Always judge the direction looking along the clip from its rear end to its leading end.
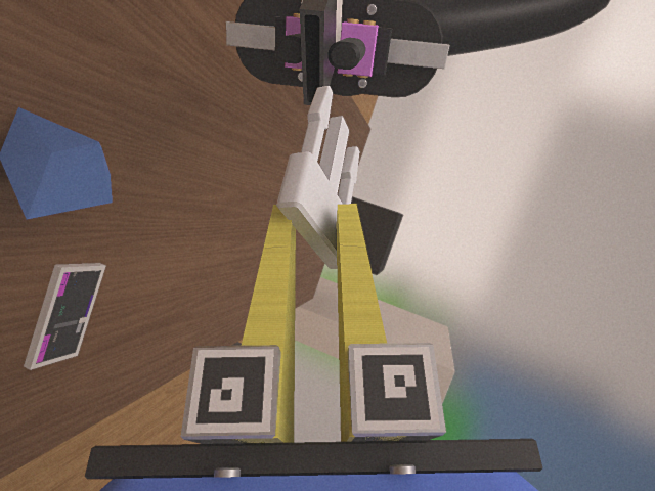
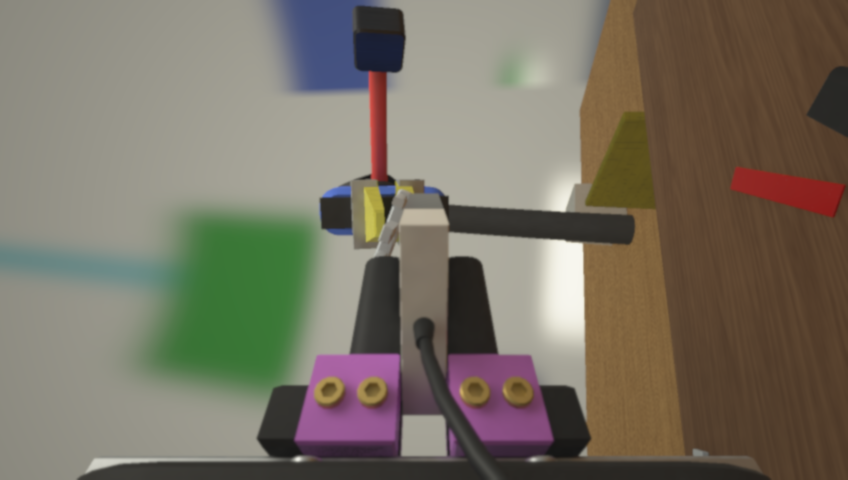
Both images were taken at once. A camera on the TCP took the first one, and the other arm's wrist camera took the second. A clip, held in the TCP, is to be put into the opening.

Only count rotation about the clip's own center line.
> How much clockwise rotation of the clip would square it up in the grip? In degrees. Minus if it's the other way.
22.0

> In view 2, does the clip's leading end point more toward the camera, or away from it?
toward
